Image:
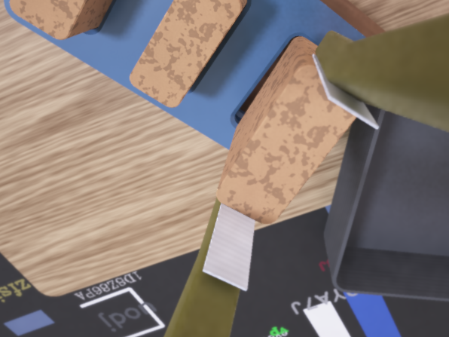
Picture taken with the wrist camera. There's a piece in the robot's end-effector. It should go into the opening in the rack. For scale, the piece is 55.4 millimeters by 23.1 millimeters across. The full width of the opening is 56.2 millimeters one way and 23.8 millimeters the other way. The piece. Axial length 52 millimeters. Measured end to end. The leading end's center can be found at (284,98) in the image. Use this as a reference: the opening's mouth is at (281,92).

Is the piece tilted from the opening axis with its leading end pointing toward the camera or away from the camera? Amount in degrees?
Away, 2°

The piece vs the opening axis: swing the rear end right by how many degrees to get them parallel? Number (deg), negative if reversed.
1

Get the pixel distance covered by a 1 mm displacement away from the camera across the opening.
1.9

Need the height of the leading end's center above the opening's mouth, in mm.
16.6 mm

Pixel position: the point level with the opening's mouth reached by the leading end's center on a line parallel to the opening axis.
(283,86)

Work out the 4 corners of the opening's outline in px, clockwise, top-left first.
(296,32), (335,62), (268,145), (230,121)

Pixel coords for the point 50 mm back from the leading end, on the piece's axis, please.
(285,150)

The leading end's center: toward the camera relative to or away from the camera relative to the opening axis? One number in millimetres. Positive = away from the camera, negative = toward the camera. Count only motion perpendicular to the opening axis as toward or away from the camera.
-3.1

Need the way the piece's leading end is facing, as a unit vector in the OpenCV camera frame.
[0.00, -0.37, 0.93]

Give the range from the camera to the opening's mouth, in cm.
17.3 cm

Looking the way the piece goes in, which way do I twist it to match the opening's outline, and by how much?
Clockwise, 4°

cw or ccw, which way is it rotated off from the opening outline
ccw
